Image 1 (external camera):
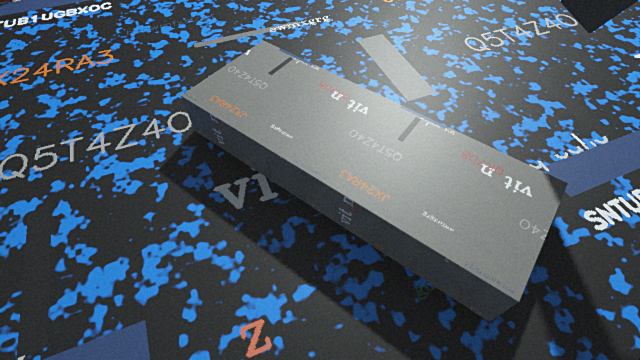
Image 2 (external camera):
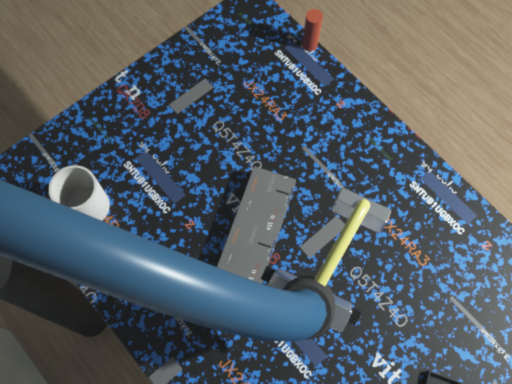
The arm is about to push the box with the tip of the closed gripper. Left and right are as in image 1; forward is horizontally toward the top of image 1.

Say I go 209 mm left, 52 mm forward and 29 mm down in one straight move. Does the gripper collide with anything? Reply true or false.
false
